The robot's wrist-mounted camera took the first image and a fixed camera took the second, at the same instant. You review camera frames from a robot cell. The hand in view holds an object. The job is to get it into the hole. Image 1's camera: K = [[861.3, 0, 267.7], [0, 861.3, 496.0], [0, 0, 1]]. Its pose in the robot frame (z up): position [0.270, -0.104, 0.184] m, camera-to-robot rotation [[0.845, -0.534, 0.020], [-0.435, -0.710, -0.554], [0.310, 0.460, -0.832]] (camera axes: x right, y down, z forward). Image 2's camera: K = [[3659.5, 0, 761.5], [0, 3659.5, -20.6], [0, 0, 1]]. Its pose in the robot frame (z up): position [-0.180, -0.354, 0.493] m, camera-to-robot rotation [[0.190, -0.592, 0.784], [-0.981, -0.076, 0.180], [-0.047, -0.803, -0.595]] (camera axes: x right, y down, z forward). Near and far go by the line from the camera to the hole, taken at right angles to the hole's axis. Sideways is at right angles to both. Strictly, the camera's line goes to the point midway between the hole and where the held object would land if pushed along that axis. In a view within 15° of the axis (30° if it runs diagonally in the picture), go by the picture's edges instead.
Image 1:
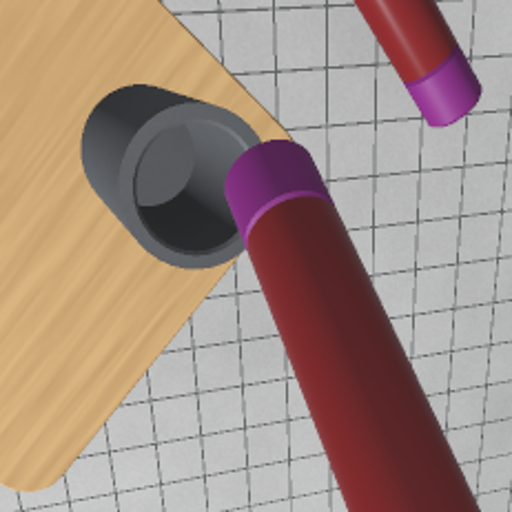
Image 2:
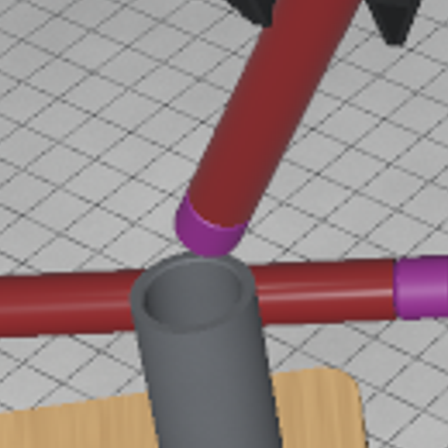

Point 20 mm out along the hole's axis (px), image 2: (176, 207)
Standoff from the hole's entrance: 8.0 mm
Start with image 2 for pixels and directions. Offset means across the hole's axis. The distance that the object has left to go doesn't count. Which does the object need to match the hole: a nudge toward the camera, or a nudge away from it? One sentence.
It needs a nudge toward the camera.
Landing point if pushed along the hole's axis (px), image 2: (213, 262)
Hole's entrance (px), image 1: (197, 189)
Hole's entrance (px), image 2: (192, 291)
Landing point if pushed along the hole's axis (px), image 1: (250, 167)
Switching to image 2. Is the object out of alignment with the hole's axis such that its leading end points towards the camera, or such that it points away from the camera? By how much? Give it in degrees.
24 deg away
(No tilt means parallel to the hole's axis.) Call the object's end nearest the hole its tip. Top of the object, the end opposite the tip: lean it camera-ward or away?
Away
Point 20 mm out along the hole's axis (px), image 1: (236, 215)
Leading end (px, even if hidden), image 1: (268, 175)
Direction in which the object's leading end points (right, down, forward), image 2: [-0.35, 0.54, 0.77]
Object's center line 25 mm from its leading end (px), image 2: (240, 160)
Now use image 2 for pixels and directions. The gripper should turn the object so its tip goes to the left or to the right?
So the tip goes to the right.
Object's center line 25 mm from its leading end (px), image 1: (325, 308)
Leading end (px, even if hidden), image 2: (207, 228)
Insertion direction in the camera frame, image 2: [0.05, 0.80, 0.59]
